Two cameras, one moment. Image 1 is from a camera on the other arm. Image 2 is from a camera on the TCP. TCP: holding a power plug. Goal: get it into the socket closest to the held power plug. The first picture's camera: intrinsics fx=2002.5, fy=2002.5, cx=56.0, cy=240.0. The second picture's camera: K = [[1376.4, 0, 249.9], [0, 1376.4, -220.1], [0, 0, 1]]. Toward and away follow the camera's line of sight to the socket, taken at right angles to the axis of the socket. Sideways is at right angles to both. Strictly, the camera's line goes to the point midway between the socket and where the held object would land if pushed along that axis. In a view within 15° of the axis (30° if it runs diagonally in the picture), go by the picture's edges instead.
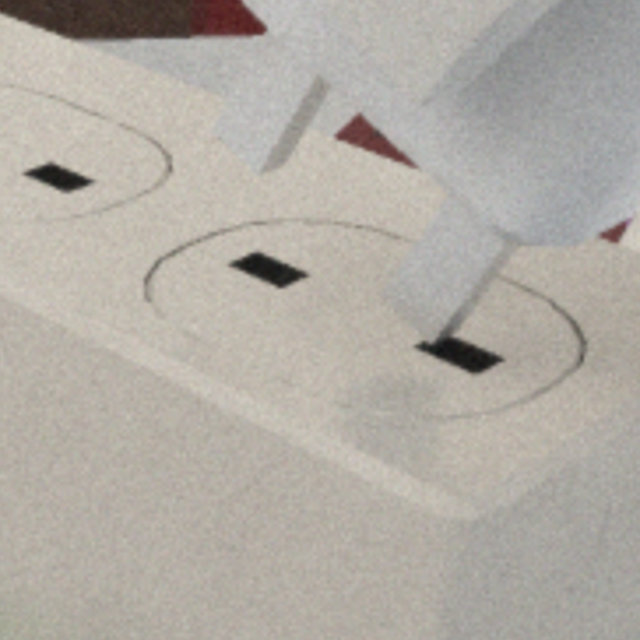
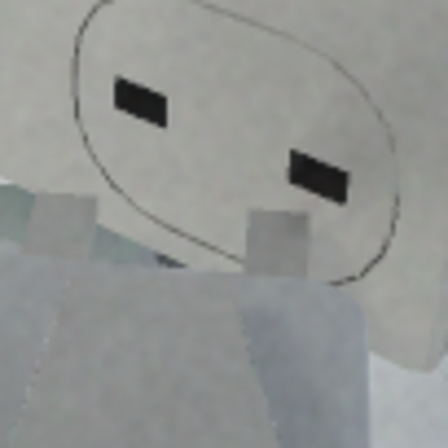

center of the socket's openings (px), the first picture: (360, 309)
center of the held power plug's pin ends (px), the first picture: (328, 232)
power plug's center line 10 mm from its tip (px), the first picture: (380, 151)
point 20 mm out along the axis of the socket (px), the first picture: (382, 106)
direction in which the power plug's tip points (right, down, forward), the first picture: [-0.36, 0.69, 0.62]
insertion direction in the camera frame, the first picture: [-0.03, 0.90, 0.42]
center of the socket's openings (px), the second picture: (226, 138)
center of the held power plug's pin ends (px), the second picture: (173, 214)
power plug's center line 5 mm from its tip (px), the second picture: (167, 247)
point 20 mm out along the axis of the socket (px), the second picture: (125, 252)
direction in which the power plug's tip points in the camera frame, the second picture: [0.05, -0.38, 0.92]
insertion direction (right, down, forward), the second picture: [0.47, -0.34, 0.81]
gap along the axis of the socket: 9 mm
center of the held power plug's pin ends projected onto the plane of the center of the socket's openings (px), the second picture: (214, 167)
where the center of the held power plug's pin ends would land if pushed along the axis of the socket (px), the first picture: (320, 320)
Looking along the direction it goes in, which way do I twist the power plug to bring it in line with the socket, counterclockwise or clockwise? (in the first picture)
Twist it 2.2° clockwise.
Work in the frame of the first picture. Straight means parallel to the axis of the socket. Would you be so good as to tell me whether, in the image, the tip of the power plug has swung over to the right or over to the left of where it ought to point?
It has swung 21.6° over to the left.
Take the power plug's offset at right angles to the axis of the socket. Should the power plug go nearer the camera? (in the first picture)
No
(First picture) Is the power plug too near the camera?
Yes
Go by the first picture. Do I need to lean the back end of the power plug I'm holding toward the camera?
No.
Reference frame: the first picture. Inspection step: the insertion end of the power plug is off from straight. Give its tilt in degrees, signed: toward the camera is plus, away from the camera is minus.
-13.0°
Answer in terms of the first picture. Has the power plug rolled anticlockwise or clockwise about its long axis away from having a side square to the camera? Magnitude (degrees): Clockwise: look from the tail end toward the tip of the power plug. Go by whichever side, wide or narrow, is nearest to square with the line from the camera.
20.9 degrees clockwise
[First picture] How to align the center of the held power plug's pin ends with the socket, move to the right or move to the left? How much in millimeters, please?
4 mm right
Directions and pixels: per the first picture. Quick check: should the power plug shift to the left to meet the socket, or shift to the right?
It should shift to the right.
